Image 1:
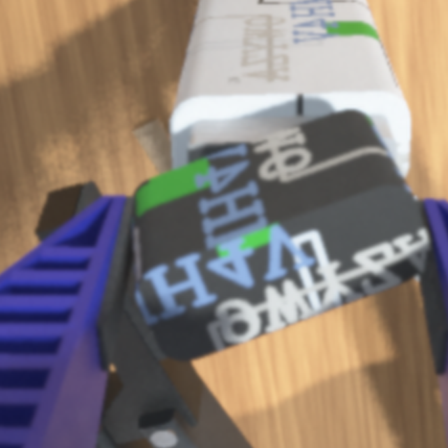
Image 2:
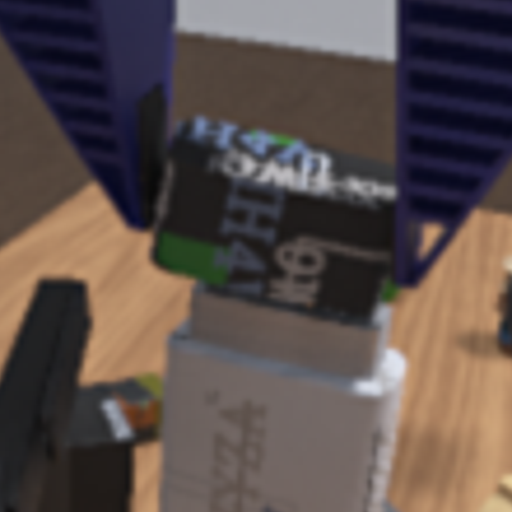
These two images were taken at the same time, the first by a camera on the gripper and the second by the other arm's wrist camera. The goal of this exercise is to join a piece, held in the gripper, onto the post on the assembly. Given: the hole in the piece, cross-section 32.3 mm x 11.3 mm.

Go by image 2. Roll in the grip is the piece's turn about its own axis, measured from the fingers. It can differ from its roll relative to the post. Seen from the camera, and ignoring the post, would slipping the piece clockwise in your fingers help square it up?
Yes
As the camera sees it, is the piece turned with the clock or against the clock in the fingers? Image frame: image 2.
against
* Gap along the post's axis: 4 mm
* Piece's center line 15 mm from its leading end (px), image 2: (285, 188)
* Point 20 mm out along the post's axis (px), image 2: (303, 180)
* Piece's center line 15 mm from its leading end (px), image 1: (280, 252)
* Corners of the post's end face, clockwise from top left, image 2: (187, 290), (212, 267), (394, 307), (378, 332)
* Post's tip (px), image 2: (291, 299)
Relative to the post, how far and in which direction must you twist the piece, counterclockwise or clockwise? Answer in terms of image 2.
Twist it 15° clockwise.
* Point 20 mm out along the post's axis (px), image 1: (297, 244)
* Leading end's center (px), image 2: (266, 269)
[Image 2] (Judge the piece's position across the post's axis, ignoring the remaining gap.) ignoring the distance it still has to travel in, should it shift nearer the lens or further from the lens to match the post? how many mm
nearer the lens, 1 mm
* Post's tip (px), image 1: (292, 172)
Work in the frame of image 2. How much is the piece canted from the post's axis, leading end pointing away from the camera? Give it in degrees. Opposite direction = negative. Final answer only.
10
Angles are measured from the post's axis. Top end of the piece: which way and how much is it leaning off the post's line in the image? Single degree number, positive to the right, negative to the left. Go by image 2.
7°
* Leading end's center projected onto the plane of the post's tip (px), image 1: (261, 172)
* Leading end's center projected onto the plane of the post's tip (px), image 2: (263, 292)
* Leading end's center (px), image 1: (261, 186)
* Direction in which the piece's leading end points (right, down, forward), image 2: [-0.24, 0.86, 0.44]
